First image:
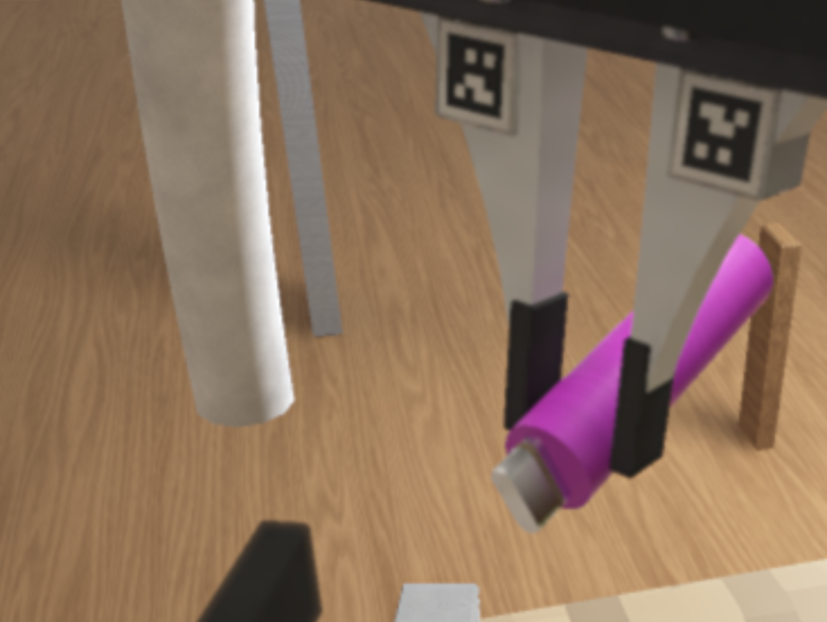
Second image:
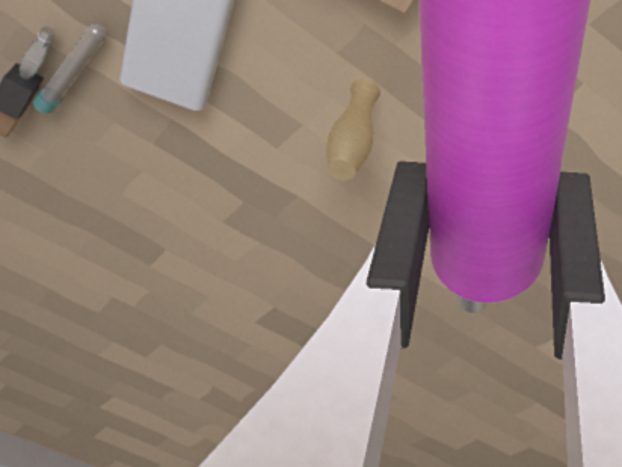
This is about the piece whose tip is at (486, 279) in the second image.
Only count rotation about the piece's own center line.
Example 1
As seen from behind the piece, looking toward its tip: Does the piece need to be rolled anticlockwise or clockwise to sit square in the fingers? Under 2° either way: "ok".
anticlockwise
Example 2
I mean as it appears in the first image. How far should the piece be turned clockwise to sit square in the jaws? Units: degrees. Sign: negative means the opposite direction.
+25
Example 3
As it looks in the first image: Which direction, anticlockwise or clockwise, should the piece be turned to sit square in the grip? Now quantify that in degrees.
clockwise, 25°
